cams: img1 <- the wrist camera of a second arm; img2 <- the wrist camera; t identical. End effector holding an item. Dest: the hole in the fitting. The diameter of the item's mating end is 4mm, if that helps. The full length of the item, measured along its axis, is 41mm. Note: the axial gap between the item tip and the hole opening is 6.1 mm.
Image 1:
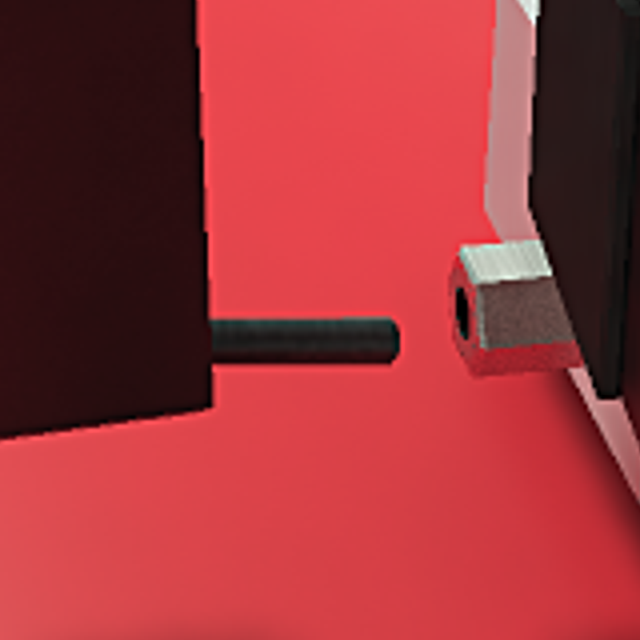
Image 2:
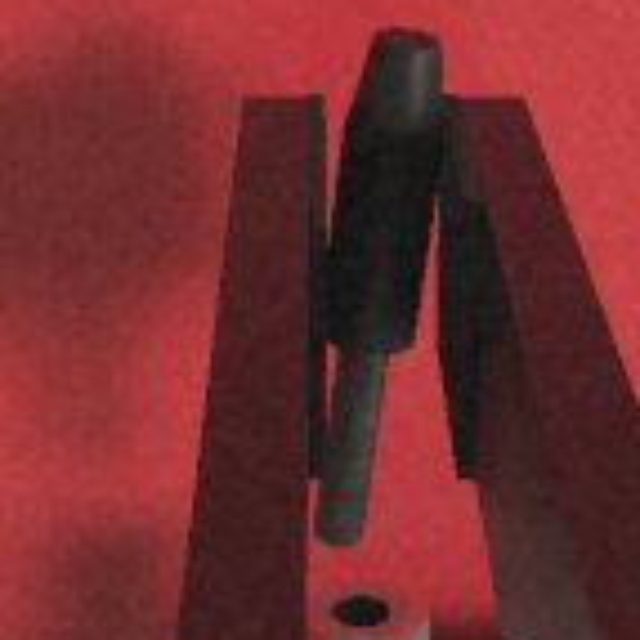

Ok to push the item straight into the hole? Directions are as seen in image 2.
Not yet. Swing the item's rear end 7° left, pivoting on its leading end. Shift the item 1.9 mm right and 0.8 mm closer to the camera. Then guide it straight in.
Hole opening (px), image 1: (463, 313)
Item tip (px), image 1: (397, 341)
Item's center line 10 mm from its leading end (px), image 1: (276, 341)
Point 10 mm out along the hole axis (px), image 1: (346, 324)
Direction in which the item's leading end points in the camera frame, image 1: [1.00, 0.00, 0.06]
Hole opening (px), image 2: (360, 611)
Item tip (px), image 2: (337, 538)
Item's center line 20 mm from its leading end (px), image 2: (369, 309)
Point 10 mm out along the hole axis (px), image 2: (362, 499)
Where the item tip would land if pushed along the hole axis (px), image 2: (336, 606)
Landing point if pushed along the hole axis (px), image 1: (469, 333)
